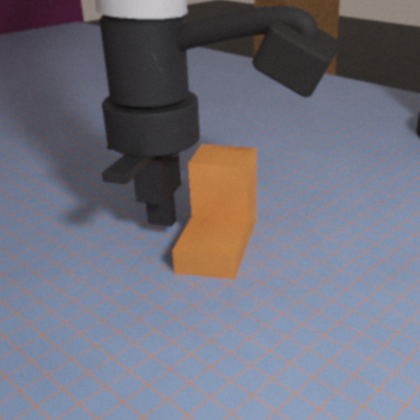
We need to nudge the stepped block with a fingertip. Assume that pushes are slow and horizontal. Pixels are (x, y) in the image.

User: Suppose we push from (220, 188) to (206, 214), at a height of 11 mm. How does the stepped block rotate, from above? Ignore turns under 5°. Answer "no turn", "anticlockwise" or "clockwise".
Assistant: anticlockwise
